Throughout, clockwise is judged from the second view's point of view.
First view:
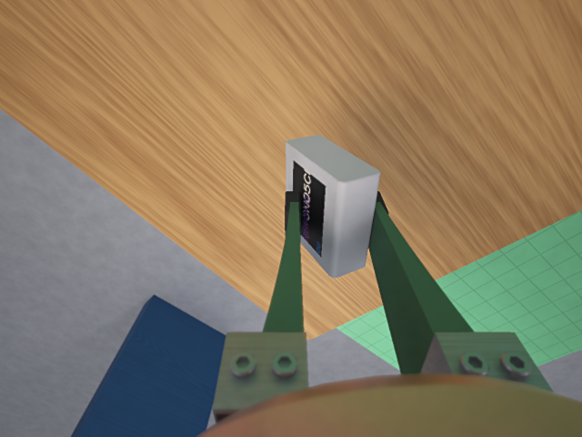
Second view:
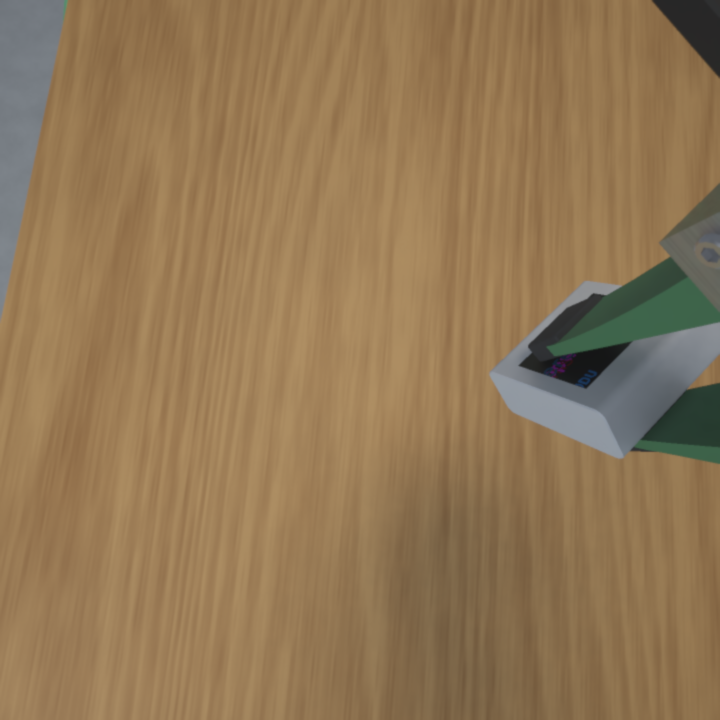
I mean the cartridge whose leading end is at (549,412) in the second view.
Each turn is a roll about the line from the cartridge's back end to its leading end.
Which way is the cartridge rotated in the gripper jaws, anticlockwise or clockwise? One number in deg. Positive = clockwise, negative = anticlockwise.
27
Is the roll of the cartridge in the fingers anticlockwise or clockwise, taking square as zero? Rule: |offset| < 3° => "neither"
clockwise
